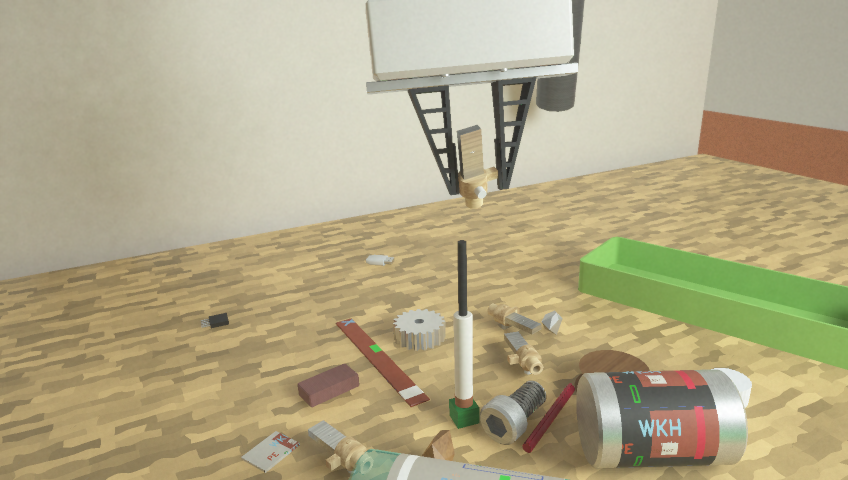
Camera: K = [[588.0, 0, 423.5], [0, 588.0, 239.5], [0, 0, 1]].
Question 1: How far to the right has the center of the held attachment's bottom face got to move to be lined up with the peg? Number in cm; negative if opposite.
-0.8

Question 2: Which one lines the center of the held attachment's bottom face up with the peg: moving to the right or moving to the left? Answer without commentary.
Left

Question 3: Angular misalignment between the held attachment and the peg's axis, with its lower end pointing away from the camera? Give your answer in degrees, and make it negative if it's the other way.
22

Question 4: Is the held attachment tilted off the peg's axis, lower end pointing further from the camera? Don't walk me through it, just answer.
Yes

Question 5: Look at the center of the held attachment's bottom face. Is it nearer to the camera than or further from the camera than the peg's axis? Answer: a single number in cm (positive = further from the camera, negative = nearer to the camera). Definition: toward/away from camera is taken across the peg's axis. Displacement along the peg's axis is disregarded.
0.2

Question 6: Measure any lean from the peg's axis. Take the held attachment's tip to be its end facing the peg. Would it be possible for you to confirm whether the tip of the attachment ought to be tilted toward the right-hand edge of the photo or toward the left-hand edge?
It ought to be tilted toward the left-hand edge.

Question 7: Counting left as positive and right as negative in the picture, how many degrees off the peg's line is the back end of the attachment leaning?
3°
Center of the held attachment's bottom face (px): (474, 203)
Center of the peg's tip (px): (461, 241)
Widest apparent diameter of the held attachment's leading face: 18 px
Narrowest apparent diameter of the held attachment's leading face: 11 px
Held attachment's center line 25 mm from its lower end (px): (472, 171)
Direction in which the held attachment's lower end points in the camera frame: [0.11, 0.73, 0.67]
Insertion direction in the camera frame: [0.04, 0.93, 0.36]
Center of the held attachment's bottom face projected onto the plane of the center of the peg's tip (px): (474, 240)
